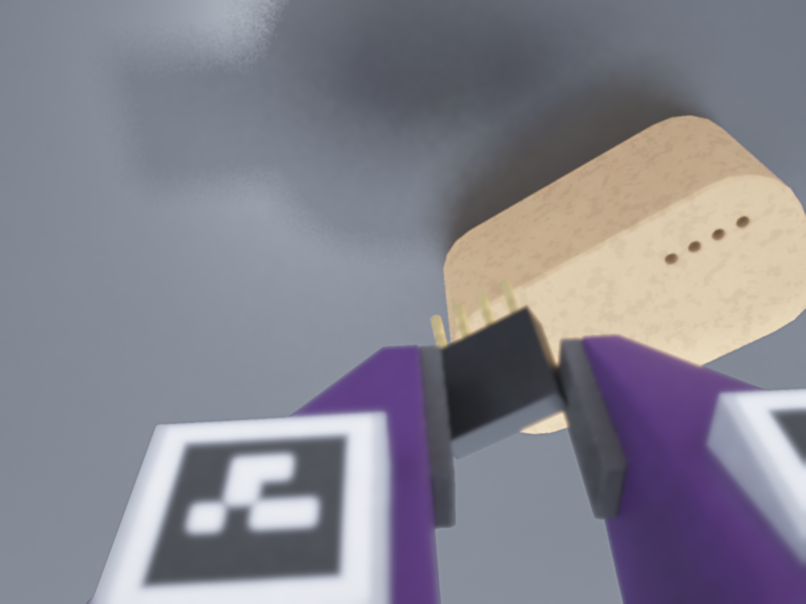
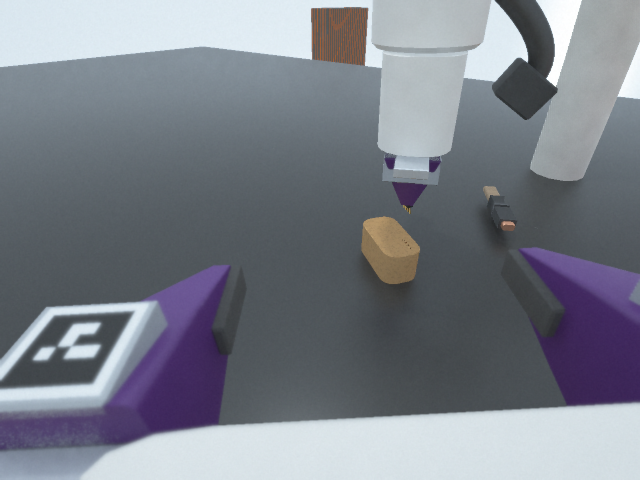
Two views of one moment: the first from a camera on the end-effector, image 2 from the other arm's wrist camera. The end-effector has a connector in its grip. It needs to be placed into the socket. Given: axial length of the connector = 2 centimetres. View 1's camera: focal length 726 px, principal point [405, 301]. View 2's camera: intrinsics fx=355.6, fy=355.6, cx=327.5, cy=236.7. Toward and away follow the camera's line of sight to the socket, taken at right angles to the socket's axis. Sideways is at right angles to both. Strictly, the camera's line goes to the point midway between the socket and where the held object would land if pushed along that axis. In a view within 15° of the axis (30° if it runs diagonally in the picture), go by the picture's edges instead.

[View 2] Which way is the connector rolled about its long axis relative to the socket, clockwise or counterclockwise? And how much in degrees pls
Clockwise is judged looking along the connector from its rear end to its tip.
1° clockwise
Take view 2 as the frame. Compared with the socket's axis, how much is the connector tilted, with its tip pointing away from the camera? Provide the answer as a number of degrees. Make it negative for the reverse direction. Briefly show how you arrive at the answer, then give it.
Tip at [407, 210]
10 mm back along its center line: [405, 200]
If it were straight, that would be at [408, 199]
The difference has a component of 0.8 px closer to the camera
At about 0.59 px/mm, that's 0.8 / 0.59 = 1.4 mm
Its rear end leans asin(1.4 / 10) = 8° that way, so its tip points farther from the camera
Answer: 8
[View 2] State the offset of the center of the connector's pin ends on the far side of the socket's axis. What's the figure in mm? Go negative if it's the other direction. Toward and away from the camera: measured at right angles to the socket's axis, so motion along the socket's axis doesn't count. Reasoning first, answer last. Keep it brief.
View 2: tip at [407, 210], socket at [406, 243]
View 1: tip at [469, 301], socket at [707, 241]
Let g be the gap along the axis, d the offset away from view 2's camera, and s the offset to the right in view 2
s ≈ -3.4 mm
In view 2 it looks 26.3 mm out along the axis: 0.83 g + 0.56 d = 26.3
In view 1 it looks -10.9 mm out along the axis: 0.58 g - 0.54 d - 0.61 s = -10.9
Solving: g = 9.0 mm, d = 33.7 mm
Answer: 33.7
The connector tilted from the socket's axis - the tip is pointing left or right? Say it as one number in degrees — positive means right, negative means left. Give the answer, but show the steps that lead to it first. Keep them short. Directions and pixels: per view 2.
Tip at [407, 210]
10 mm back along its center line: [405, 200]
If it were straight, that would be at [408, 199]
The difference has a component of 3.0 px left
At about 1.31 px/mm, that's 3.0 / 1.31 = 2.3 mm
Its rear end leans asin(2.3 / 10) = 13° that way, so its tip points right
Answer: 13
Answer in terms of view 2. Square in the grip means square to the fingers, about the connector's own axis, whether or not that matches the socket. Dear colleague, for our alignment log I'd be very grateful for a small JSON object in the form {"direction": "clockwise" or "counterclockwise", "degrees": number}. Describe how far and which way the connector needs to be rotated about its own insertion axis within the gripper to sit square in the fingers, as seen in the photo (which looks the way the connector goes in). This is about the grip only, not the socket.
{"direction": "clockwise", "degrees": 29}
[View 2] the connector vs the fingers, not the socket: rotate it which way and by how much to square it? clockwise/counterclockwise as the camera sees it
clockwise, 29°
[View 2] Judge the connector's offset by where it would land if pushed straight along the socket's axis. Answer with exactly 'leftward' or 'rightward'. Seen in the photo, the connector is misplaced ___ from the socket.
leftward
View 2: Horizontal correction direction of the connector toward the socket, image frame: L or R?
R
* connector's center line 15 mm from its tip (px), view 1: [495, 391]
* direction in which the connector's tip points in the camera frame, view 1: [-0.14, -0.71, 0.69]
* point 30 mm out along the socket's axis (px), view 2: [412, 207]
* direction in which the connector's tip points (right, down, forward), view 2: [0.25, 0.77, 0.59]
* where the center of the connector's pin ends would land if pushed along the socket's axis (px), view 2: [405, 220]
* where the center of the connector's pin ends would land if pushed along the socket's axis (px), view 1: [464, 268]
